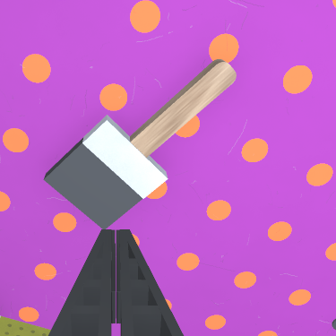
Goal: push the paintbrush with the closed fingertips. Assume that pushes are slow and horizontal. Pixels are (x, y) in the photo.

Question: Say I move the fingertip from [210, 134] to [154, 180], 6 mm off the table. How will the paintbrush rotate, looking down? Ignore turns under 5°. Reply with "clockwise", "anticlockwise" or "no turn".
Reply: clockwise
